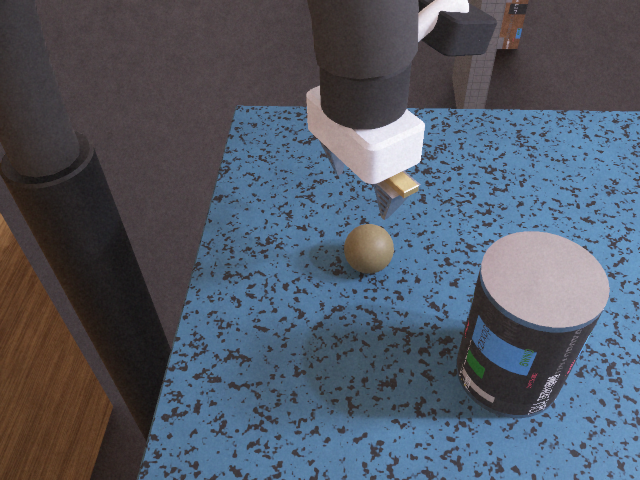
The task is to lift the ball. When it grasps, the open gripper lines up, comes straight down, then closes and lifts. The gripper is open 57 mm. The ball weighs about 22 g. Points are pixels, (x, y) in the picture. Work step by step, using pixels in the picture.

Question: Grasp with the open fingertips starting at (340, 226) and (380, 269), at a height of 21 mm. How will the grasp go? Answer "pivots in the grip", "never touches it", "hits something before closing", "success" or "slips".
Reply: Way in: clear.
The fingers overlap it by 19 mm from their tips.
Width at the pads: 39 mm
Once gripped, the pads press on it about 10° from head-on.
Weight: about 22 g
Center of mass: (368, 248), 6 mm horizontally from the middle of where it's gripped
The pads can hold that.
Answer: success
